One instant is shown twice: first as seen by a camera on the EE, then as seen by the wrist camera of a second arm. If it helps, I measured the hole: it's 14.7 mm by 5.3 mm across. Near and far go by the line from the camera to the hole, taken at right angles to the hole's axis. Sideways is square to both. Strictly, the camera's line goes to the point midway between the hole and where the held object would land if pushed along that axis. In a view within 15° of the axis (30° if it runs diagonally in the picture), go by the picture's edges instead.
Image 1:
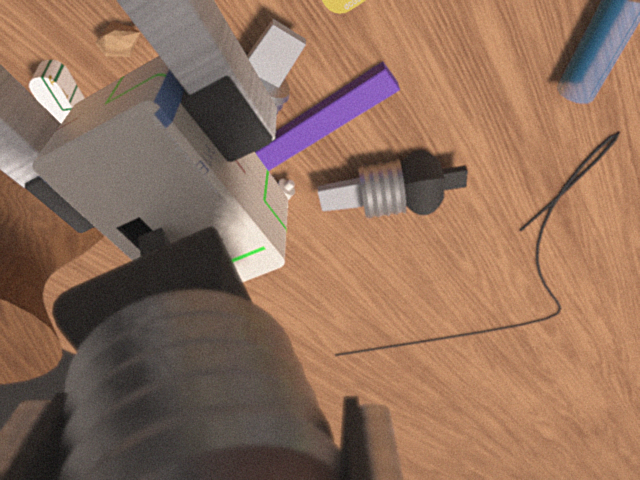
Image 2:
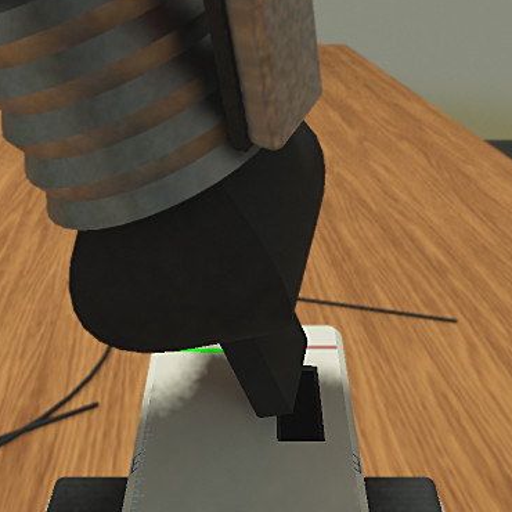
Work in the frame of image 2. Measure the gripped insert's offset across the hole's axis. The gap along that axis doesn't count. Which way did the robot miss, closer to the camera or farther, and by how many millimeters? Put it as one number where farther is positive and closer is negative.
+2.3 mm
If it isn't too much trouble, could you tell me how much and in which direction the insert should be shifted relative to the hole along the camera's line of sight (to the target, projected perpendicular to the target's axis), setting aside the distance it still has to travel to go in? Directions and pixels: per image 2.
2.3 mm toward the camera
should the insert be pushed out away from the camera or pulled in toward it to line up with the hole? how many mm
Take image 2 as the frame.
pulled in toward the camera, 2.3 mm
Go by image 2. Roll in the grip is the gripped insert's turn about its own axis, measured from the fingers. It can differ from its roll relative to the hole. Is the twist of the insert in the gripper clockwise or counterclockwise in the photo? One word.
counterclockwise
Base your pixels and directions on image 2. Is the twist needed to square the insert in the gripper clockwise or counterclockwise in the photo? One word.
clockwise
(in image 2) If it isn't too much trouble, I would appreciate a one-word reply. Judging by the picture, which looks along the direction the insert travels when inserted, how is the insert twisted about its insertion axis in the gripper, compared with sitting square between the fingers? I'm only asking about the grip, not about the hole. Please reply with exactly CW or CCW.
CCW
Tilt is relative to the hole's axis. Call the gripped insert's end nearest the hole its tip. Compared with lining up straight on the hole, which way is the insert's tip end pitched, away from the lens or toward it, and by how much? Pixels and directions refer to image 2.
Away from the lens, 3.3°
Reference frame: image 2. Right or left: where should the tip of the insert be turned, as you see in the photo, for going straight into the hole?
left
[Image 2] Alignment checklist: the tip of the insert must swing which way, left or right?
left
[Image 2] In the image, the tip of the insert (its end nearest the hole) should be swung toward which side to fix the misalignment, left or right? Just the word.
left
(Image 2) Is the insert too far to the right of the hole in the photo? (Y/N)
N
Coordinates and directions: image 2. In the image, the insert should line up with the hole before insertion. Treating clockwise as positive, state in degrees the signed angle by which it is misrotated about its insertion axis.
+13.1°
